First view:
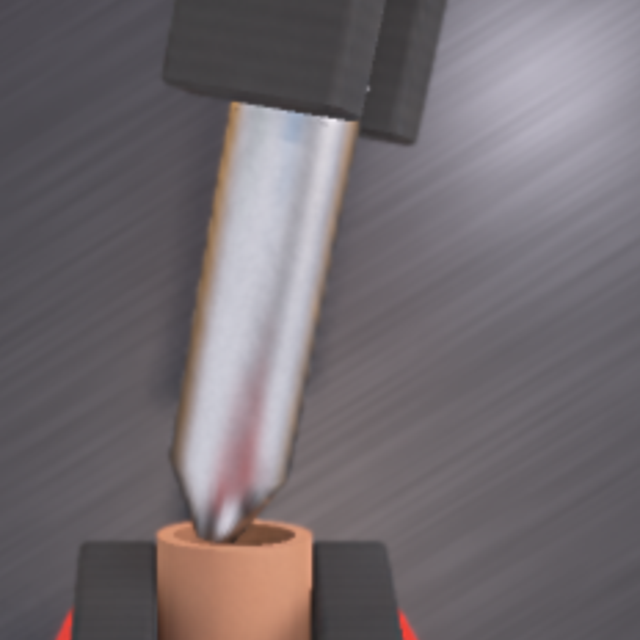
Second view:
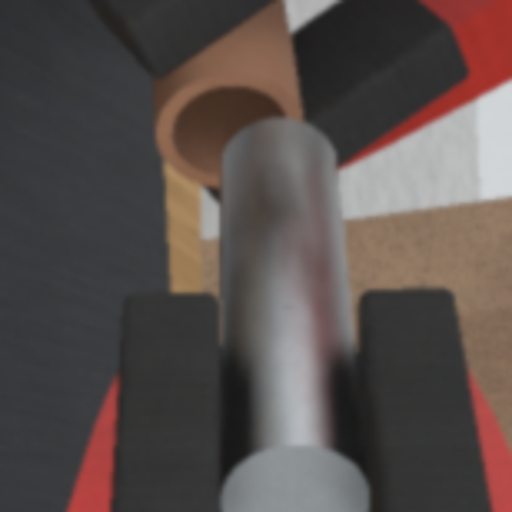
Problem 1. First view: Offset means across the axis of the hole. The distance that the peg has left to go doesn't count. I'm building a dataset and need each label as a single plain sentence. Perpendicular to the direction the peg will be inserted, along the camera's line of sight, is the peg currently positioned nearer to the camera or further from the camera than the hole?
It is positioned nearer to the camera.

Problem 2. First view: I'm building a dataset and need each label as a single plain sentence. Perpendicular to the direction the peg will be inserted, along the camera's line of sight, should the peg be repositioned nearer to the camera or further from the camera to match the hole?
It should be repositioned further from the camera.

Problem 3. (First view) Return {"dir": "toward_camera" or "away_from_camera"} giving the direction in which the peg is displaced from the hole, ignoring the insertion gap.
{"dir": "toward_camera"}

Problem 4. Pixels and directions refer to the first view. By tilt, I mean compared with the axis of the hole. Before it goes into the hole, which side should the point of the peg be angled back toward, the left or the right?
It should be angled back toward the right.

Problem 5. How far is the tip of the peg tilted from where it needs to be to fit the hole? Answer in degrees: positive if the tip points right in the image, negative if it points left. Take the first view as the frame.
-10°

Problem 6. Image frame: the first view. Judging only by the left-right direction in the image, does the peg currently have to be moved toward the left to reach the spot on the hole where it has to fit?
No

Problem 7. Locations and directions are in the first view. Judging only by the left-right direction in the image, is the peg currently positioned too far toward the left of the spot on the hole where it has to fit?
Yes
